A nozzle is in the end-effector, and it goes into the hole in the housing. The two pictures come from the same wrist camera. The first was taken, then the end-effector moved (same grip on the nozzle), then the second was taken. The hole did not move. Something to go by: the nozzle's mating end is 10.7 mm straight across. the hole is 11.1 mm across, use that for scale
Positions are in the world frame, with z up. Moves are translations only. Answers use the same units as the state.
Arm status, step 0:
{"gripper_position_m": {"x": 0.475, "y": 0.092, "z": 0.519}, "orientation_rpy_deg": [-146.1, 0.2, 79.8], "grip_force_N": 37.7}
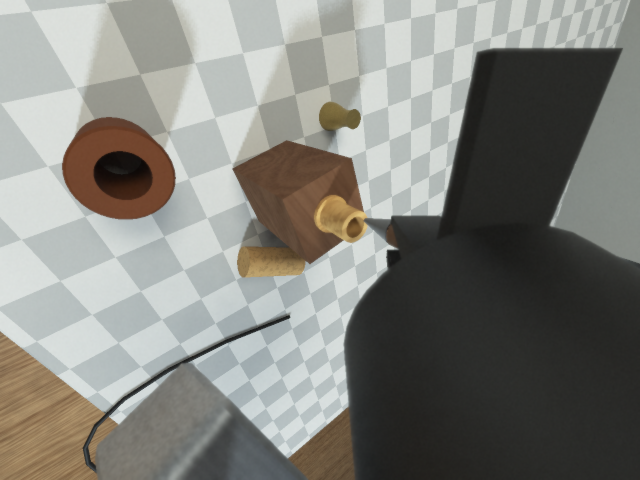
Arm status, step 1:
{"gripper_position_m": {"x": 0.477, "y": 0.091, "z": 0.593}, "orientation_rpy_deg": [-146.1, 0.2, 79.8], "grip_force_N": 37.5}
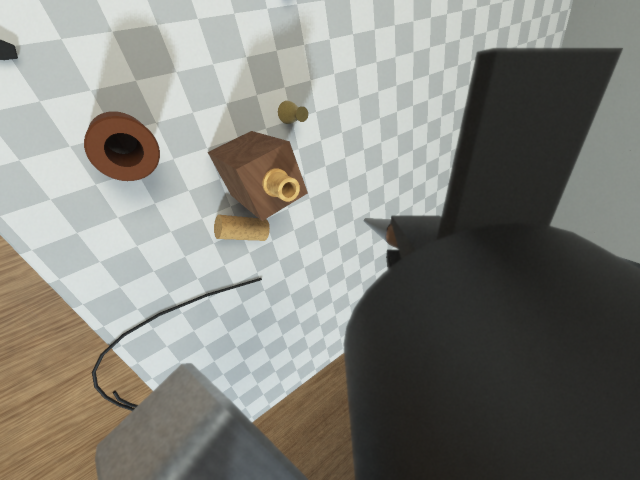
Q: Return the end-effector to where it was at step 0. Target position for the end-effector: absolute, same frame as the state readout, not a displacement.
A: {"x": 0.475, "y": 0.092, "z": 0.519}
